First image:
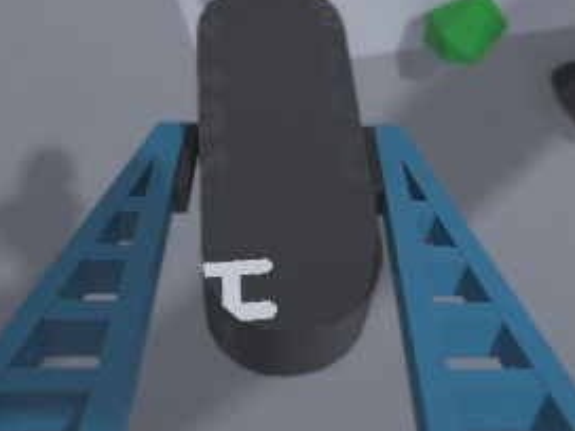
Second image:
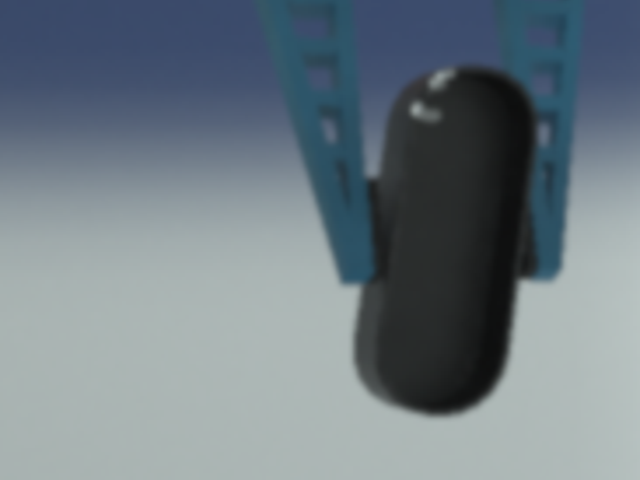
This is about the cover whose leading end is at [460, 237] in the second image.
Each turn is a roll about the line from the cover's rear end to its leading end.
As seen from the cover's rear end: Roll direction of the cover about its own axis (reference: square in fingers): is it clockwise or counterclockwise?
counterclockwise
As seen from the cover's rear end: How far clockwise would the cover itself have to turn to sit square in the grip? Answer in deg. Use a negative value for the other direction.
6
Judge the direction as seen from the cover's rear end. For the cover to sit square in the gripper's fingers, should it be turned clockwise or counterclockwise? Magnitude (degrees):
6° clockwise
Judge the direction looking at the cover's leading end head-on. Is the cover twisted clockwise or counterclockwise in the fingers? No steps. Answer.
clockwise
